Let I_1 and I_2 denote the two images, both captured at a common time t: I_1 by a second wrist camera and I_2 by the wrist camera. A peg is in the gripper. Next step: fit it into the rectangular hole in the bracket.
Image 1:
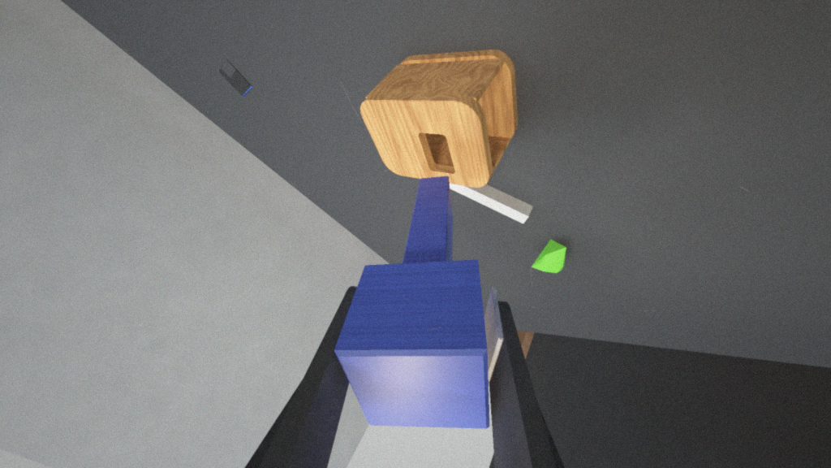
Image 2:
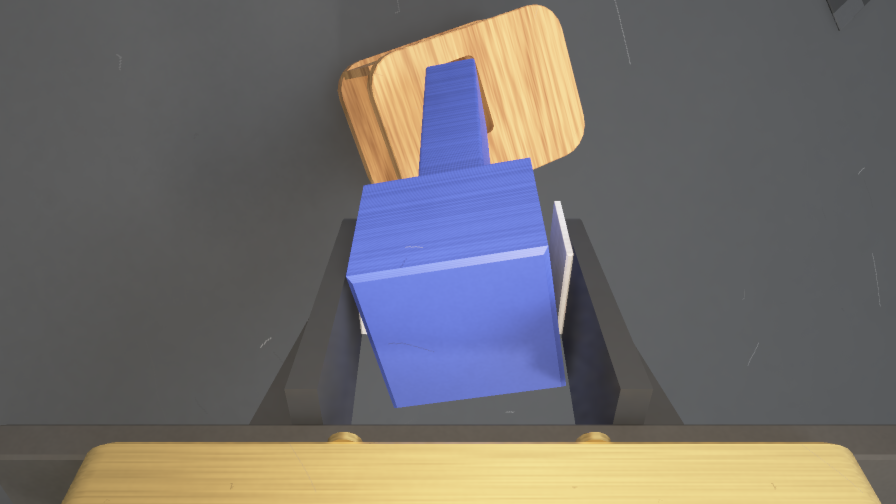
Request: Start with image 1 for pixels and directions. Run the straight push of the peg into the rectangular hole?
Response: No. Swing the peg's back end 11 deg to the left and 31 deg away from the viewer, pivoting on its tip. Roll it 3 deg anticlockwise, as seen from its back end. Move the peg 14 mm to the left and 5 mm away from the viewer. Then slide it straight in.
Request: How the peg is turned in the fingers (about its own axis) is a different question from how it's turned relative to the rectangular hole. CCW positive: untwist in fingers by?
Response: -11°
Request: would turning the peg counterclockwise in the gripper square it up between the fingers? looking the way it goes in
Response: no
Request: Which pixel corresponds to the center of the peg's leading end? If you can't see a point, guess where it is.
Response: (436, 198)
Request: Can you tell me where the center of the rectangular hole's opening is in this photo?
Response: (437, 154)
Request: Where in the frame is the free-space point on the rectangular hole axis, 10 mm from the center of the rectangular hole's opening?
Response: (429, 165)
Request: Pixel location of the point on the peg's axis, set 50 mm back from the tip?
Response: (431, 257)
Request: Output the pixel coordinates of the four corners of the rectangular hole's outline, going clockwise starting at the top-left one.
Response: (417, 132), (445, 134), (455, 174), (430, 170)
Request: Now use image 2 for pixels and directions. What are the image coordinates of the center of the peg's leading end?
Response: (457, 100)
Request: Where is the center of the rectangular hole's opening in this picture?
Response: (462, 100)
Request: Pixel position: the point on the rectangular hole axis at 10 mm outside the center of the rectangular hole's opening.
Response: (473, 100)
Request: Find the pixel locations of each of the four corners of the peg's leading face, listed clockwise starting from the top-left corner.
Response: (428, 68), (472, 59), (484, 130), (443, 137)
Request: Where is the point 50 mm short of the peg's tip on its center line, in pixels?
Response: (459, 182)
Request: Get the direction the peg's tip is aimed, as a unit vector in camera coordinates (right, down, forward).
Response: [0.00, -0.60, 0.80]
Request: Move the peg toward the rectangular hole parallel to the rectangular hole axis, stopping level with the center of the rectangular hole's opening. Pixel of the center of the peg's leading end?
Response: (424, 101)
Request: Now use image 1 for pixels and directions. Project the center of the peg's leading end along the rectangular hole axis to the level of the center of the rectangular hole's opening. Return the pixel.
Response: (459, 162)
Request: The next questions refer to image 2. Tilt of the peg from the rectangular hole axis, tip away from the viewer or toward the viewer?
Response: Away
